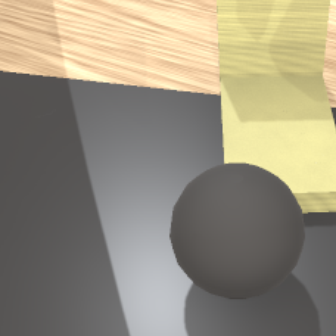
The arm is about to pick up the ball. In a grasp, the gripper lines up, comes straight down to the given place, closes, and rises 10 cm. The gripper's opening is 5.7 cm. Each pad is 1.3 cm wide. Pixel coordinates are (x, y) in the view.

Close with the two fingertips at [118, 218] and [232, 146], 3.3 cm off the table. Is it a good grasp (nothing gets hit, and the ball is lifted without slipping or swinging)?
No
